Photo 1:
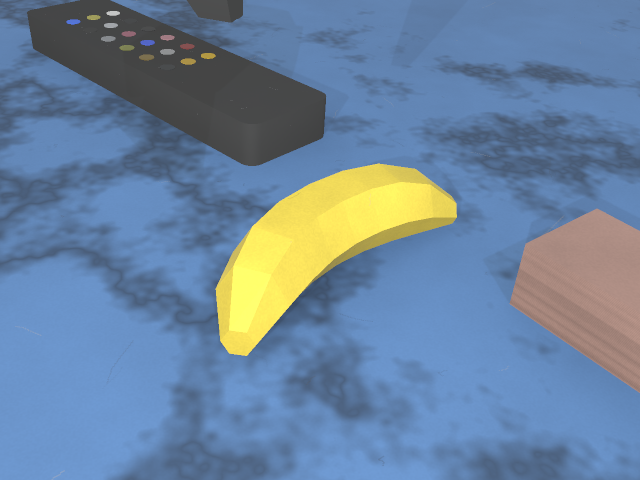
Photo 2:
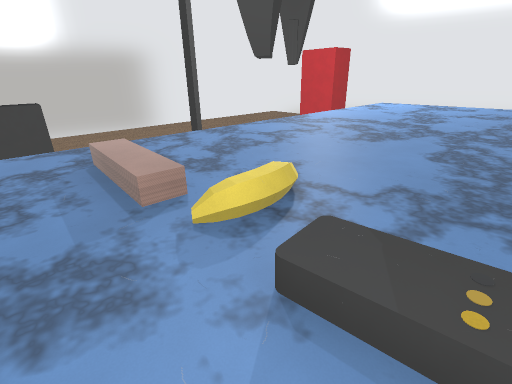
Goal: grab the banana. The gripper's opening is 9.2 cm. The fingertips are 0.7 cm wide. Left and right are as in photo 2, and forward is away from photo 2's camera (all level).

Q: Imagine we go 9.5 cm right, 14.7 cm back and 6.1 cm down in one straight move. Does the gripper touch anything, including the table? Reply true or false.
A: false
